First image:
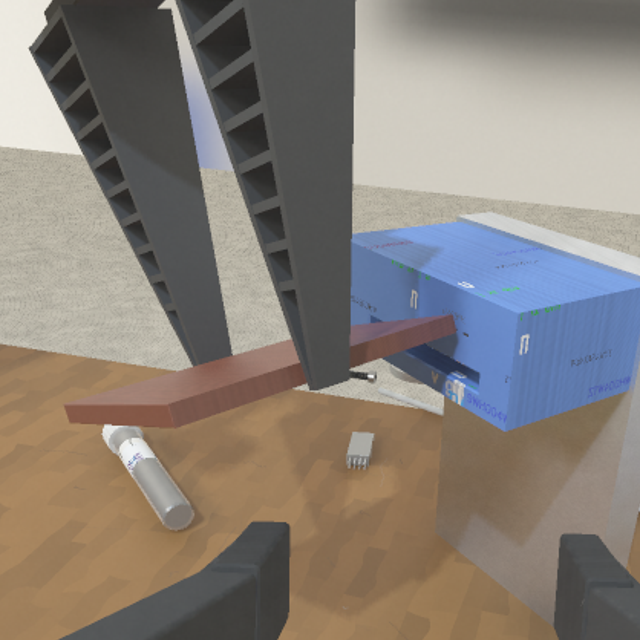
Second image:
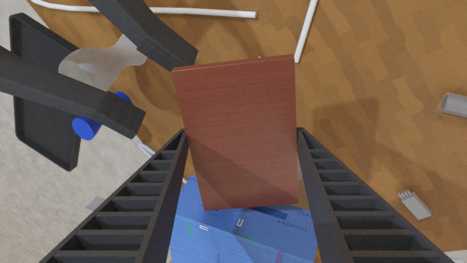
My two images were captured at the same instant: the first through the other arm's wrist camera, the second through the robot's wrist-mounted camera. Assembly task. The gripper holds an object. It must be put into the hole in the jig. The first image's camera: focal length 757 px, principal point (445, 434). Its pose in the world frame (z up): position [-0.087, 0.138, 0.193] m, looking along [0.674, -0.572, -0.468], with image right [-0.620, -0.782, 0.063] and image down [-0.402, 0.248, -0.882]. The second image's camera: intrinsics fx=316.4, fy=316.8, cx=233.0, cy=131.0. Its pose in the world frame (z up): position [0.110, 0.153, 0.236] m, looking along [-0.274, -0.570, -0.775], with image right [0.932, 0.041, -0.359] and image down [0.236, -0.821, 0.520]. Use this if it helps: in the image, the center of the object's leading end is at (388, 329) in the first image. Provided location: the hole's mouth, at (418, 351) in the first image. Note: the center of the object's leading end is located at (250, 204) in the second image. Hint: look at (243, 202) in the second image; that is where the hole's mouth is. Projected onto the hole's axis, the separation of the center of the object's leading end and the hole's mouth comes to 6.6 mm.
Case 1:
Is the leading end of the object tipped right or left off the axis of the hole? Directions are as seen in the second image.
Right

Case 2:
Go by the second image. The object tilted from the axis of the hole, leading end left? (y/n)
No

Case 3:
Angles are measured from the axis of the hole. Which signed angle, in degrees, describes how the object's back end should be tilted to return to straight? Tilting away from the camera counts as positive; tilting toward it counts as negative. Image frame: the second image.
-3°

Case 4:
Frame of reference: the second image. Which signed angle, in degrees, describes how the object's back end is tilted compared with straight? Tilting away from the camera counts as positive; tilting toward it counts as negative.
+3°

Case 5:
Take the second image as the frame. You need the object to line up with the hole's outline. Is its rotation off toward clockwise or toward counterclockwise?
It's off toward counterclockwise.

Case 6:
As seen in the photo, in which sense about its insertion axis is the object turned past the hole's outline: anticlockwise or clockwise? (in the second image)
anticlockwise

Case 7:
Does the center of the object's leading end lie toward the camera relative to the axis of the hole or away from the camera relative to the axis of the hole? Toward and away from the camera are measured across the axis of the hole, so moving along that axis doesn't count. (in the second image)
Toward

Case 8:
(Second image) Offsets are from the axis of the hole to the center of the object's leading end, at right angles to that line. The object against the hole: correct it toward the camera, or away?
away
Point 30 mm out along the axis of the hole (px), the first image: (328, 371)
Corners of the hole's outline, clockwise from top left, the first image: (368, 315), (478, 374), (476, 392), (368, 331)
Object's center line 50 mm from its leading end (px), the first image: (240, 375)
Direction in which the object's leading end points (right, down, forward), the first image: [0.66, -0.31, 0.68]
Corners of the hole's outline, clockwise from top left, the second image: (204, 186), (287, 212), (285, 219), (200, 192)
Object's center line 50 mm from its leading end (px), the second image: (240, 127)
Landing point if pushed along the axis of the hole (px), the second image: (249, 212)
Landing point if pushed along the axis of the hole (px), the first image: (407, 325)
